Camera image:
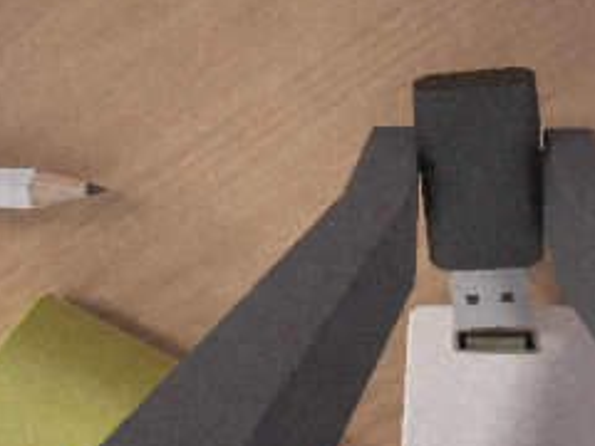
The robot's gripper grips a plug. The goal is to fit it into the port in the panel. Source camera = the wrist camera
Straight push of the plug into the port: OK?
No. Tilt the plug's back end 4° right, pivoting on its tip. Shift the plug 1 mm right. Then slide it straight in.
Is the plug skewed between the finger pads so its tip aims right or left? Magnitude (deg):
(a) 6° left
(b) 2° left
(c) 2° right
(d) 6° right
d
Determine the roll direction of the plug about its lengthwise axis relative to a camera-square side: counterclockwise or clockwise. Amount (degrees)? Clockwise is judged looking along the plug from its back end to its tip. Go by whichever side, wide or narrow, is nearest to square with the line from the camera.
counterclockwise, 1°
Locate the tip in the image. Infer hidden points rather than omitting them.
[491, 318]
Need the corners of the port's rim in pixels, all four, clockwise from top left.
[457, 330], [532, 331], [536, 350], [458, 350]
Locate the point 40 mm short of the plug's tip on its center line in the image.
[473, 88]
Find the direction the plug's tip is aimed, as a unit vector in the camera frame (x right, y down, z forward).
[0.12, 0.91, 0.40]
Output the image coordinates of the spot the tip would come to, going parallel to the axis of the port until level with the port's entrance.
[490, 338]
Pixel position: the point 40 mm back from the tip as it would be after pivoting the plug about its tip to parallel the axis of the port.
[494, 84]
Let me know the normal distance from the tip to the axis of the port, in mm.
1 mm
